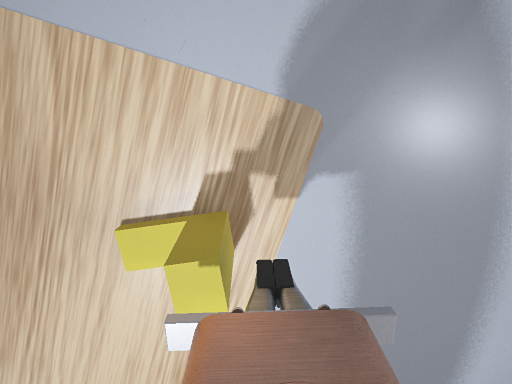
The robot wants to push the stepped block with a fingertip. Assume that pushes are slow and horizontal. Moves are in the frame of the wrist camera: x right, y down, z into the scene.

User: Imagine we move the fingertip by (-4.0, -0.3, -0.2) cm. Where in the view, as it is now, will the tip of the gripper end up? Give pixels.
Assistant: (200, 264)

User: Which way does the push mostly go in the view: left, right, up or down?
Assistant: left

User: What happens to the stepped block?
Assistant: It slides, and turns counterclockwise by about 10° (seen from above).

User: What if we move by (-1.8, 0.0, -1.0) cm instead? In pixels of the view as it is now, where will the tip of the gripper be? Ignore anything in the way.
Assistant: (238, 273)

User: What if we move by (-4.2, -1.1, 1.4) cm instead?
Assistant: (201, 244)
